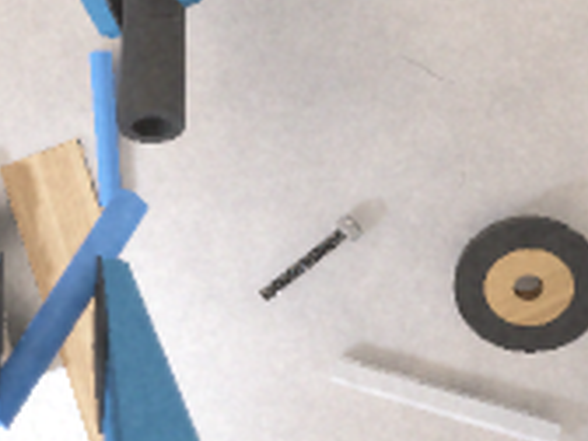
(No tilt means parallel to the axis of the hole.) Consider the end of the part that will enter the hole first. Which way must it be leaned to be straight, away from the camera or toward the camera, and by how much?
Toward the camera, 4°
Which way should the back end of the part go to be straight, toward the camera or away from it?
Away from the camera, by 4°.
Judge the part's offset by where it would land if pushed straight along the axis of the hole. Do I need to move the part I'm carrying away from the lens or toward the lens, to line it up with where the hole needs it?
I need to move it away from the lens.
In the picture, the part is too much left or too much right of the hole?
Too much left
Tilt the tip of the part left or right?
Left
